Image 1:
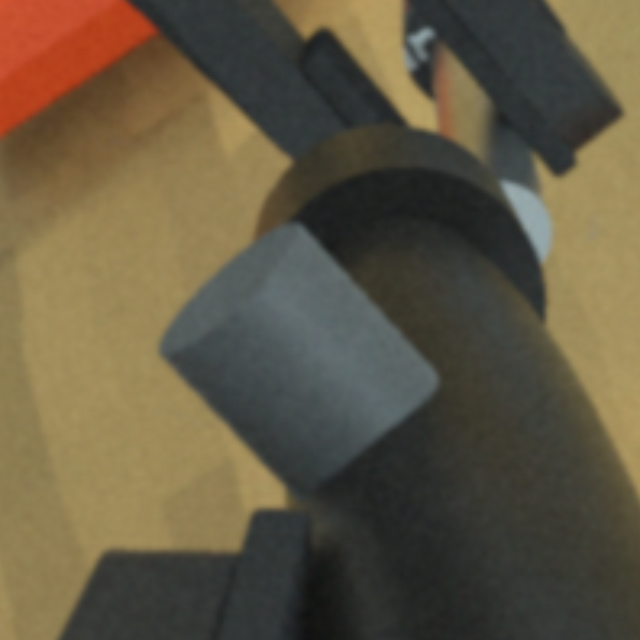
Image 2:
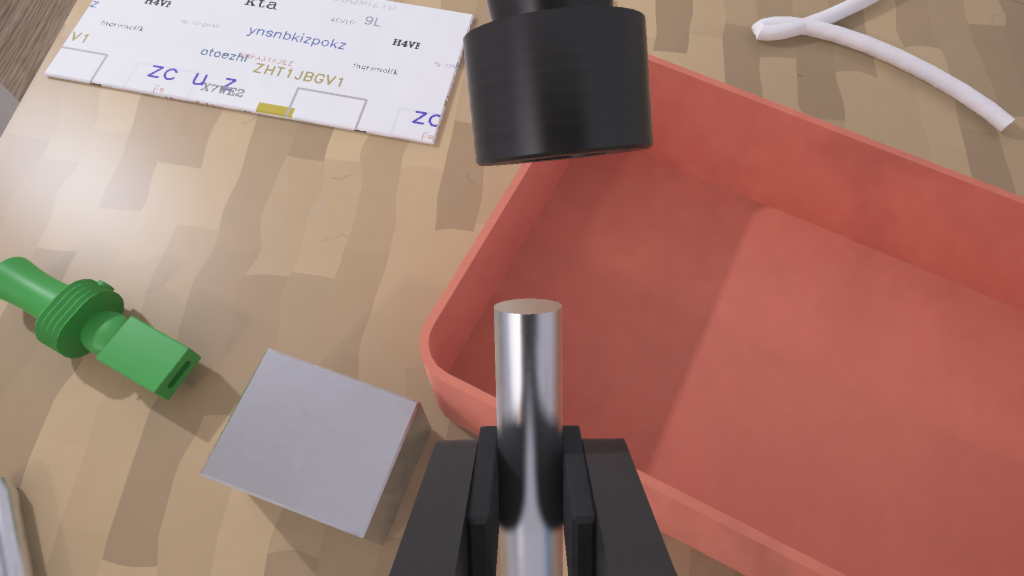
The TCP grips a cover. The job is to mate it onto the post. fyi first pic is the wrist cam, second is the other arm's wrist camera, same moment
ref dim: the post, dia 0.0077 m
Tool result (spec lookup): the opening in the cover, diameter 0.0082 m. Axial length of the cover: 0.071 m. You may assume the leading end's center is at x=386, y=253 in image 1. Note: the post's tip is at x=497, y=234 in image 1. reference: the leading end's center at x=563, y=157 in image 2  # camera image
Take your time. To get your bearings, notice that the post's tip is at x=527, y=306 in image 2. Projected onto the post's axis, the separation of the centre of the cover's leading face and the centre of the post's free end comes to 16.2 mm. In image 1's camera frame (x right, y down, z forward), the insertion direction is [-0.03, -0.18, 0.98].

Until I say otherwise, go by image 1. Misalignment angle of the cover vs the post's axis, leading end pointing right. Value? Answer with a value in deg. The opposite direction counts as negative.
-5
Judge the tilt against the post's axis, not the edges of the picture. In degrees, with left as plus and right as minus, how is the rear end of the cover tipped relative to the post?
-5°
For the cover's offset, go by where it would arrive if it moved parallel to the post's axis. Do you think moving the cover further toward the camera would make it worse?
Yes
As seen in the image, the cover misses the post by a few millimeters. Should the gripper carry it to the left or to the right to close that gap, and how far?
To the right, 7 mm
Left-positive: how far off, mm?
7 mm
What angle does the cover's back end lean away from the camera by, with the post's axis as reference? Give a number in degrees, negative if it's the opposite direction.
-1
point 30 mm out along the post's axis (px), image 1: x=521, y=390
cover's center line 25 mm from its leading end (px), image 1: x=424, y=391
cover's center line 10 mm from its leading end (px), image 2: x=554, y=47
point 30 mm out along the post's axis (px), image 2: x=523, y=21
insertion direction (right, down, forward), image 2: [0.02, 0.98, 0.20]
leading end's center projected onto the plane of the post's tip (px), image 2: x=564, y=323
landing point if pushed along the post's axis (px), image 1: x=388, y=183
